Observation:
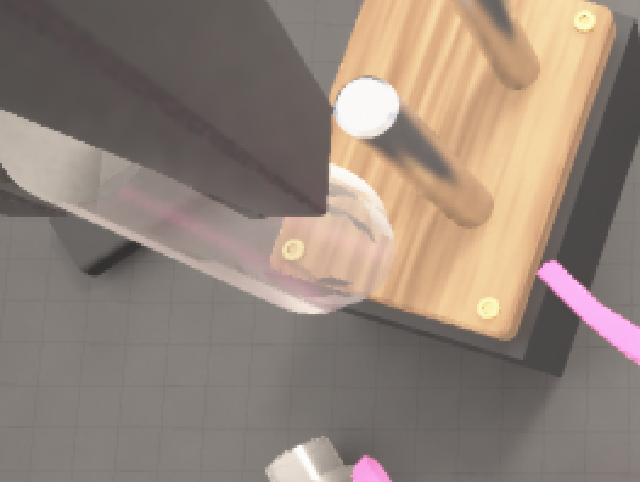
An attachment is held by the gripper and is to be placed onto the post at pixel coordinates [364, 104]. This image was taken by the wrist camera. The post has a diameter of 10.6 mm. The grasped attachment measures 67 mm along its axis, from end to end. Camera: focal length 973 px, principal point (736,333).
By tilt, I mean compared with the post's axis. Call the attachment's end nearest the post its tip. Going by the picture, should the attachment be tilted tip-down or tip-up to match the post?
tip-down
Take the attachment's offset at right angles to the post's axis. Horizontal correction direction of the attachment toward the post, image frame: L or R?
R
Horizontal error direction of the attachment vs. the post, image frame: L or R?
L
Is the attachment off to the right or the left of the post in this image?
The left
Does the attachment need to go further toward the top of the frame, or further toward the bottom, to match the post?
Further toward the top
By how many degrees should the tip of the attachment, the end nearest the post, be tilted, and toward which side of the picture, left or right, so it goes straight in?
2° to the right
